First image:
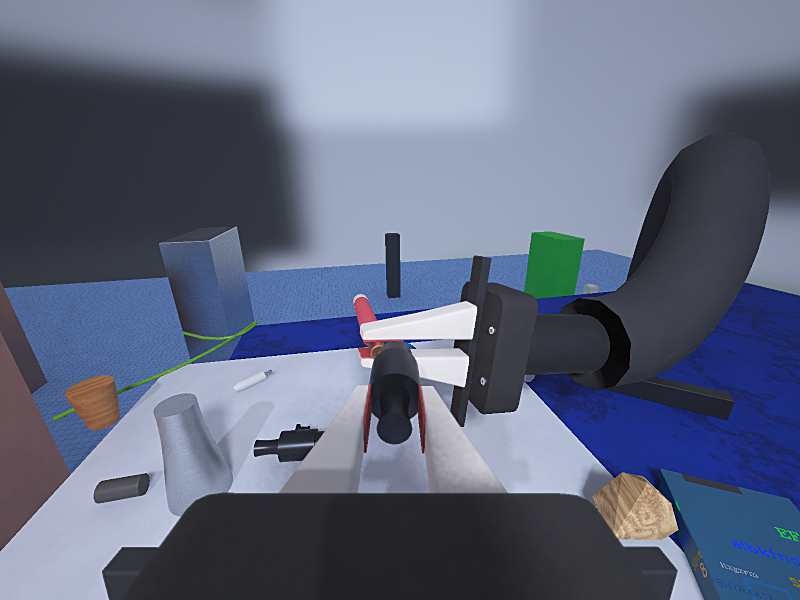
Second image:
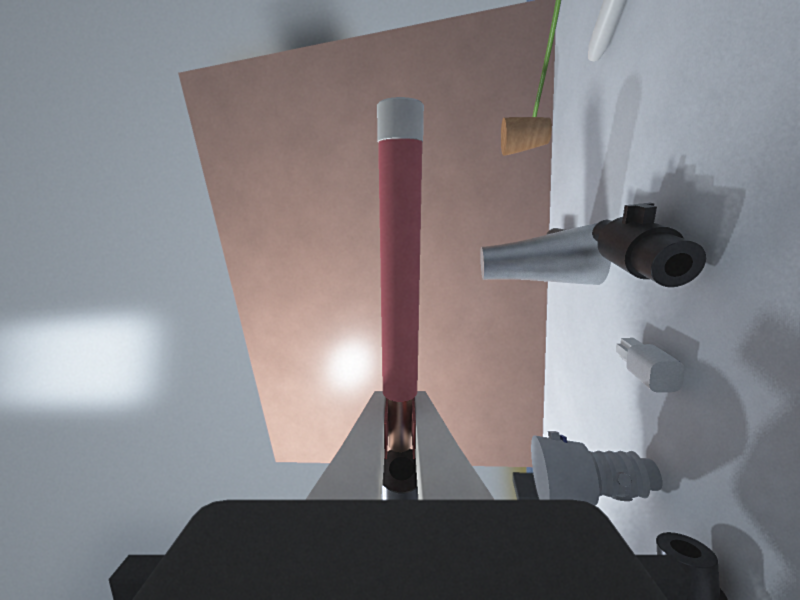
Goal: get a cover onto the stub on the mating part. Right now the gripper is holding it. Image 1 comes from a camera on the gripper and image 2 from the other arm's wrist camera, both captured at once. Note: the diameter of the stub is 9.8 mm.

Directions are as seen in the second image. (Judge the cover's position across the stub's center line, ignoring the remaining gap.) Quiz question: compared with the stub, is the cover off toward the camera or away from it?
Toward it
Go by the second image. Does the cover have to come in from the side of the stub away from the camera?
No
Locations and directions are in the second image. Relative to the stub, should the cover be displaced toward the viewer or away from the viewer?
Away from the viewer
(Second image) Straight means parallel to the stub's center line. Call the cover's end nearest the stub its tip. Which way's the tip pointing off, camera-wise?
Toward the camera.
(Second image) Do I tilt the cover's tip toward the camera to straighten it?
No.
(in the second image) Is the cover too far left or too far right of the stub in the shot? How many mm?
Right, 0.8 mm
